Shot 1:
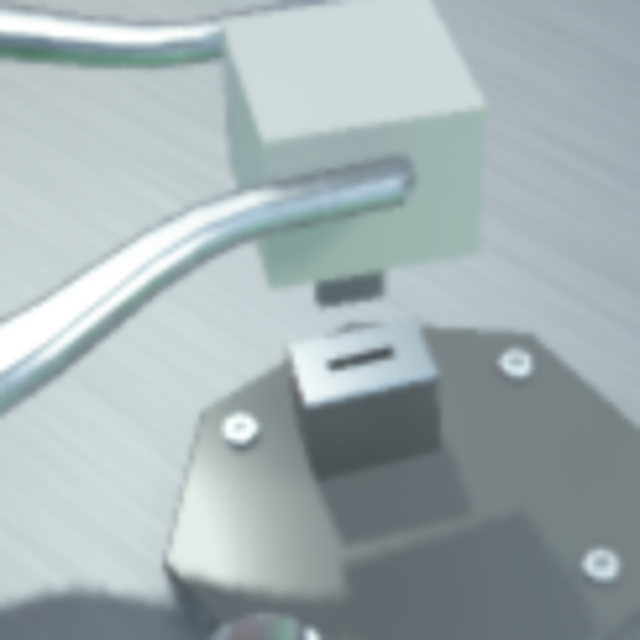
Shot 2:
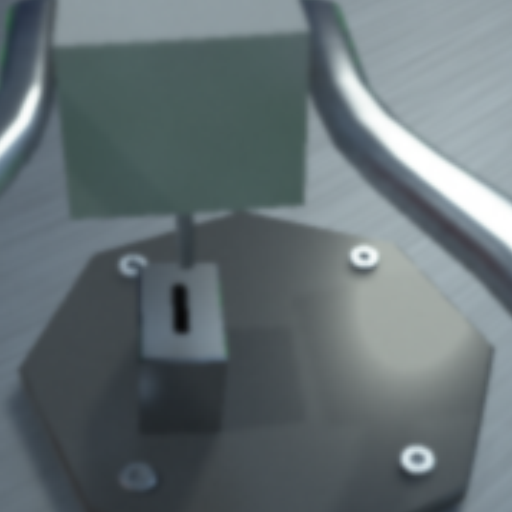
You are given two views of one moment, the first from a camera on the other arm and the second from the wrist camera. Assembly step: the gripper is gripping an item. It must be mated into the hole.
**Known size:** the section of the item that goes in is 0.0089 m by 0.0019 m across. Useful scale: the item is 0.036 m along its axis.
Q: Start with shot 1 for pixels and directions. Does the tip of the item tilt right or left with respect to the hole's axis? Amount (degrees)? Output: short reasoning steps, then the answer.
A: Tip at [350, 298]
30 mm back along its center line: [348, 104]
If it were straight, that would be at [334, 116]
The difference has a component of 15.9 px right
At about 8.72 px/mm, that's 15.9 / 8.72 = 1.8 mm
Its upper end leans asin(1.8 / 30) = 3° that way, so its tip points left
=> left, 3°
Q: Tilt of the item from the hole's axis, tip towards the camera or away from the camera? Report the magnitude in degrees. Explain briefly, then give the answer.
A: If it were straight, the item would be seen about 44° from end-on
It's seen about 48° from end-on
Its upper end leans 48 - 44 = 4° away from the camera, so its tip points towards the camera
=> towards, 4°
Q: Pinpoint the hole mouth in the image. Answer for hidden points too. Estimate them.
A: [360, 359]
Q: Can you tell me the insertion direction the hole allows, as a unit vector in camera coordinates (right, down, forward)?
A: [0.05, 0.64, 0.77]
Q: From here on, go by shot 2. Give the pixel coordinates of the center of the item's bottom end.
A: [185, 247]
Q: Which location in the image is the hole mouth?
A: [180, 308]
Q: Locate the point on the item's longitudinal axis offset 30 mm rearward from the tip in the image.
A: [177, 34]
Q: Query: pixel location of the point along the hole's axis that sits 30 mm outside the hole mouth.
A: [188, 127]
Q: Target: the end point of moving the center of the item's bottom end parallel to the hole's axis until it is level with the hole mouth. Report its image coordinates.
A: [182, 311]
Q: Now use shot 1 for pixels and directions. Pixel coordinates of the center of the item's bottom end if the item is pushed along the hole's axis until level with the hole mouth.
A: [356, 361]
